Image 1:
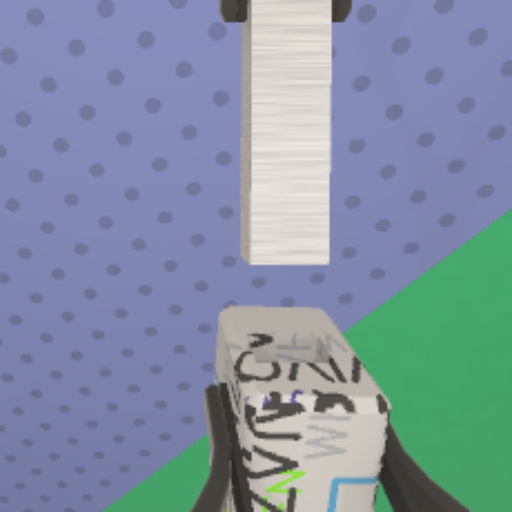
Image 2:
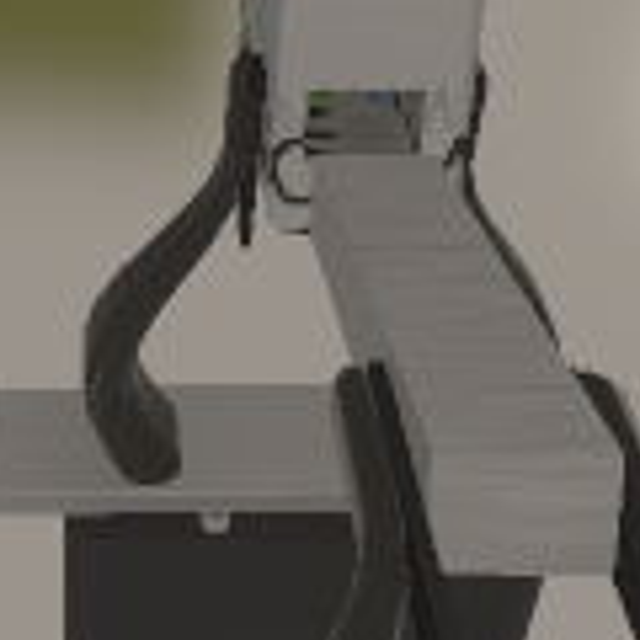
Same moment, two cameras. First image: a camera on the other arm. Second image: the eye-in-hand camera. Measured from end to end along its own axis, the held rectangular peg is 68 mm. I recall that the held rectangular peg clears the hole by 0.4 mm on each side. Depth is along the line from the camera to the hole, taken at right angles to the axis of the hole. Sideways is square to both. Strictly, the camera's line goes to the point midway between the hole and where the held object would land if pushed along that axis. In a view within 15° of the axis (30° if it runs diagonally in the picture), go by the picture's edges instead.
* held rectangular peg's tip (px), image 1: [282, 260]
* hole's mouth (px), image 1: [288, 347]
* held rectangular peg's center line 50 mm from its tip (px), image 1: [284, 14]
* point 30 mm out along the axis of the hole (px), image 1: [302, 212]
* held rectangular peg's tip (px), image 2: [373, 196]
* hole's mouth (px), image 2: [363, 126]
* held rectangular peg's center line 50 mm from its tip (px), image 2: [470, 401]
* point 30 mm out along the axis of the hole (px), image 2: [411, 260]
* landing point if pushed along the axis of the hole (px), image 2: [345, 116]
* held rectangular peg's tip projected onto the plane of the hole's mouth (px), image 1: [274, 343]
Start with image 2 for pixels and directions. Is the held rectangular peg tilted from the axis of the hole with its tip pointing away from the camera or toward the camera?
away
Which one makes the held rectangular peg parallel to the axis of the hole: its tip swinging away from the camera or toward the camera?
toward
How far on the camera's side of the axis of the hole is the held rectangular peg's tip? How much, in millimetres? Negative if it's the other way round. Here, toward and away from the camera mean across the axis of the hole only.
2.5
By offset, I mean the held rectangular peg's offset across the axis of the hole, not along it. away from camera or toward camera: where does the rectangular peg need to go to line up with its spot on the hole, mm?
away from camera, 2.5 mm
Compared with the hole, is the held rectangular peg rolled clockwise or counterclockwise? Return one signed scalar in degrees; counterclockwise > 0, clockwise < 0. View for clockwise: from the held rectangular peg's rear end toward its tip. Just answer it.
0
